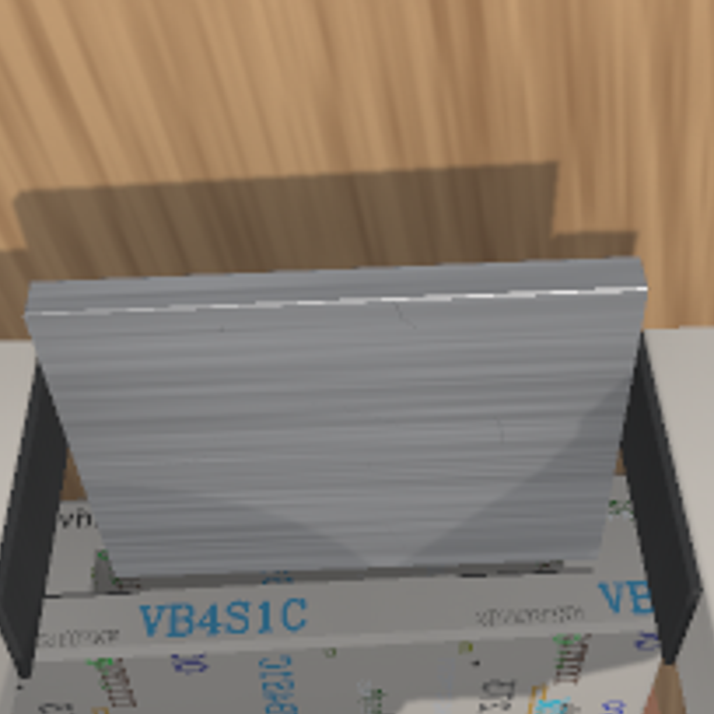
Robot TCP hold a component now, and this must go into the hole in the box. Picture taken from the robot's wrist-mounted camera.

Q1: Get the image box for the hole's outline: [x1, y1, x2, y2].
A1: [91, 526, 564, 591]

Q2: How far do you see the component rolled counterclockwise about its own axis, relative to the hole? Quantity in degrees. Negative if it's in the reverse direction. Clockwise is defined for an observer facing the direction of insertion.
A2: -1

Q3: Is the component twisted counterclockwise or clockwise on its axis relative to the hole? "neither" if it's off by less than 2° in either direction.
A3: neither

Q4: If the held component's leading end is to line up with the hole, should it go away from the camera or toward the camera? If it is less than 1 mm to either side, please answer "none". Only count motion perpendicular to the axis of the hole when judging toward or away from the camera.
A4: Away

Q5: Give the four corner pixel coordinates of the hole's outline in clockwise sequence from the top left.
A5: (96, 549), (557, 526), (564, 567), (91, 591)

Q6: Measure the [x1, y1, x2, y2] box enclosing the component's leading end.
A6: [115, 528, 598, 578]

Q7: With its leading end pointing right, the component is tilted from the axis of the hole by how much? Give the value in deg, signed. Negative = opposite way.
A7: 2

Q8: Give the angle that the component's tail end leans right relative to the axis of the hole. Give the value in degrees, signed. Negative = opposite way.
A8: -2

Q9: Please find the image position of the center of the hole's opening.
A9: (328, 558)

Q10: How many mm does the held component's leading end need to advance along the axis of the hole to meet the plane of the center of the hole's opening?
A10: 8.5 mm

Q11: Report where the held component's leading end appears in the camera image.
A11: (355, 553)

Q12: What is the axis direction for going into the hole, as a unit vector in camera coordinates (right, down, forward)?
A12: [0.01, 0.74, 0.67]

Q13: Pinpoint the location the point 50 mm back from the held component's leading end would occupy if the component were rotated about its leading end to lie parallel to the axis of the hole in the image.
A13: (350, 319)

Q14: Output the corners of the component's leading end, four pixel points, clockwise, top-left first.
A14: (119, 546), (592, 528), (598, 559), (115, 578)

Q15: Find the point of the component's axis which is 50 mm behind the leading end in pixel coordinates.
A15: (337, 320)

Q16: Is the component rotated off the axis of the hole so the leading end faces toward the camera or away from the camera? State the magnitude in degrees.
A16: 0°

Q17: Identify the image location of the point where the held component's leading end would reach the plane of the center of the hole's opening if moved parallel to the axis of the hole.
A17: (356, 583)

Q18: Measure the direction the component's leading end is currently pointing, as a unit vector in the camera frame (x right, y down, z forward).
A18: [0.04, 0.74, 0.67]
